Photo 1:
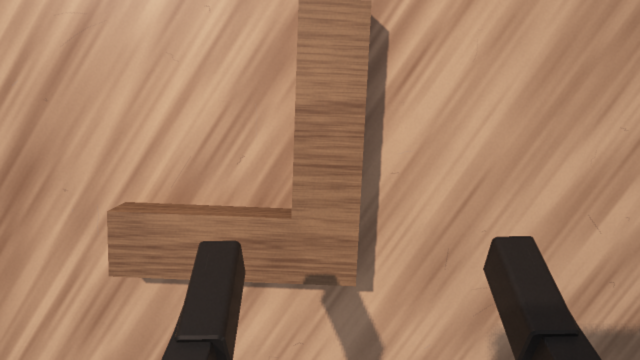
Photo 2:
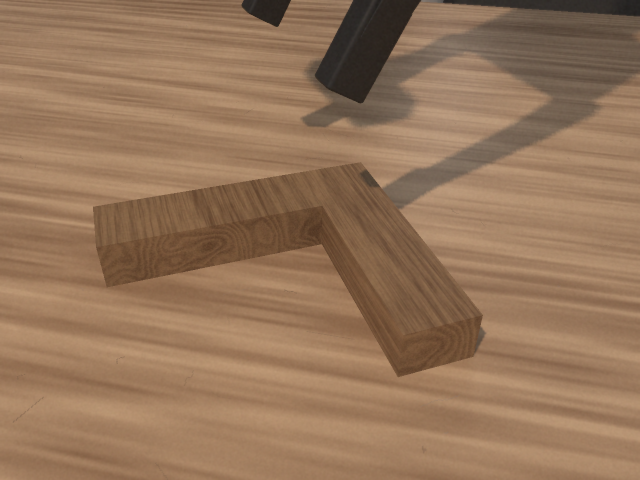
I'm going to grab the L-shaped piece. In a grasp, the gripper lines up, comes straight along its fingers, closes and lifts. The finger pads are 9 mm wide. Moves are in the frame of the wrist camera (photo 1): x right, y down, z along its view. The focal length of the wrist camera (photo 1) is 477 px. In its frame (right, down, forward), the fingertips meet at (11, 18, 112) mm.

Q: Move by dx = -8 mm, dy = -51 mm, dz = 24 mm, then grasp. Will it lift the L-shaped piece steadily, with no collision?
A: No

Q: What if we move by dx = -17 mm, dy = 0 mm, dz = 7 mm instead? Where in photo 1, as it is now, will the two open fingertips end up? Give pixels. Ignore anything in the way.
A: (181, 252) and (409, 249)

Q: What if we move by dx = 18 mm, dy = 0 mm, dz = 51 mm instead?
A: (319, 233) and (486, 230)

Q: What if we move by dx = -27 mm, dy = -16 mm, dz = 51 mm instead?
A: (188, 187) and (355, 184)

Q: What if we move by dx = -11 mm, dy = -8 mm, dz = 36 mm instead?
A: (228, 213) and (411, 210)
